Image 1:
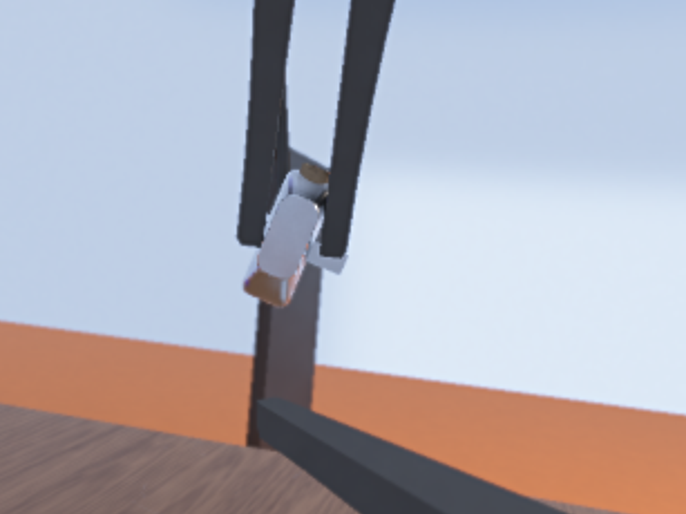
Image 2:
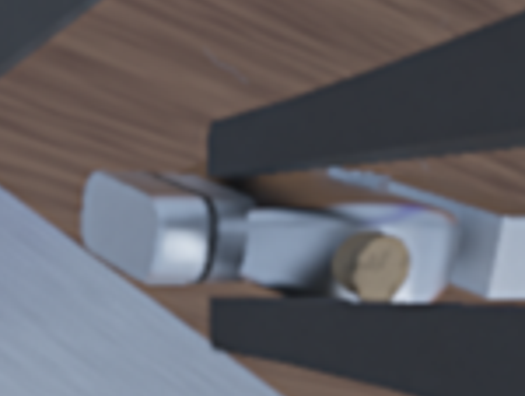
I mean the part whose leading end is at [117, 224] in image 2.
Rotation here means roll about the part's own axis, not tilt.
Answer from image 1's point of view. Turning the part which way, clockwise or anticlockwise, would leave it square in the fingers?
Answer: Anticlockwise
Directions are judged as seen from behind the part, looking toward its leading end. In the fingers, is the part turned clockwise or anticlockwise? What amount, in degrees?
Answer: Anticlockwise, 15°
